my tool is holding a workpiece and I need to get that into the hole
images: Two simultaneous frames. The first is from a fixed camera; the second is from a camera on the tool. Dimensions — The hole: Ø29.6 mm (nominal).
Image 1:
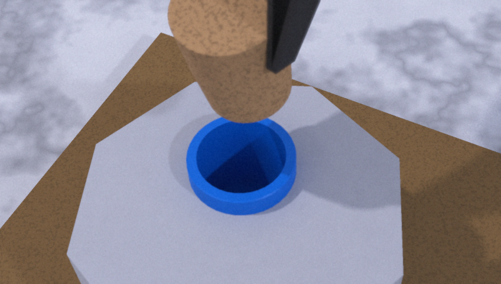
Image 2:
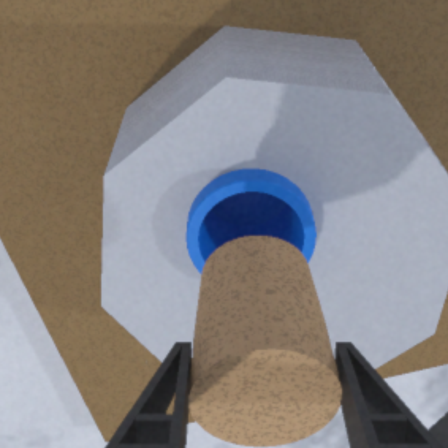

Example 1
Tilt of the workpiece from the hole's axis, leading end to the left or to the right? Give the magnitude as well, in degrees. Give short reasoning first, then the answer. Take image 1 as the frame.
Leading end at (248, 85)
30 mm back along its center line: (230, 23)
If it were straight, that would be at (243, 11)
The difference has a component of 13.8 px to the left
At about 3.75 px/mm, that's 13.8 / 3.75 = 3.7 mm
Its back end leans asin(3.7 / 30) = 7° that way, so its leading end points to the right
Final answer: Right, 7°

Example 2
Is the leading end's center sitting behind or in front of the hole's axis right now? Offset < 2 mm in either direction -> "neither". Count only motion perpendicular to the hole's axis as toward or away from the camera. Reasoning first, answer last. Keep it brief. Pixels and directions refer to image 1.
Image 1: leading end at (248, 85), hole at (241, 155)
Image 2: leading end at (255, 278), hole at (251, 240)
Let g be the gap along the axis, d the offset away from image 1's camera, and s the offset to the right in image 1
s ≈ 4.1 mm
In image 1 it looks 20.6 mm out along the axis: 0.59 g + 0.81 d - 0.01 s = 20.6
In image 2 it looks 9.2 mm out along the axis: 0.48 g - 0.64 d - 0.6 s = 9.2
Solving: g = 29.6 mm, d = 4.0 mm
Final answer: Behind

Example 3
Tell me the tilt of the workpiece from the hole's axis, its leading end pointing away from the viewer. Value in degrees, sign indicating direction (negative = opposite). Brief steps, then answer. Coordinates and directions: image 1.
Leading end at (248, 85)
30 mm back along its center line: (230, 23)
If it were straight, that would be at (243, 11)
The difference has a component of 10.3 px toward the viewer
At about 2.61 px/mm, that's 10.3 / 2.61 = 3.9 mm
Its back end leans asin(3.9 / 30) = 7° that way, so its leading end points away from the viewer
Final answer: 7
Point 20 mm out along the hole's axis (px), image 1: (237, 116)
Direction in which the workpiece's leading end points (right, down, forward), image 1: [0.16, 0.48, 0.86]
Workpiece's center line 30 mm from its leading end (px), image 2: (263, 374)
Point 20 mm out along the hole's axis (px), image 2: (254, 277)
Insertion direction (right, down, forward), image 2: [-0.01, -0.52, 0.86]
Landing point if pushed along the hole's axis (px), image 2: (251, 221)
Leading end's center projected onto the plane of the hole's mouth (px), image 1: (252, 144)

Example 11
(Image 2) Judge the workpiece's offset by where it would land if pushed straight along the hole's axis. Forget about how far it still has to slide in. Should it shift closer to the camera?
No

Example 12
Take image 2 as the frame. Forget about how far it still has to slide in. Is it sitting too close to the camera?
Yes
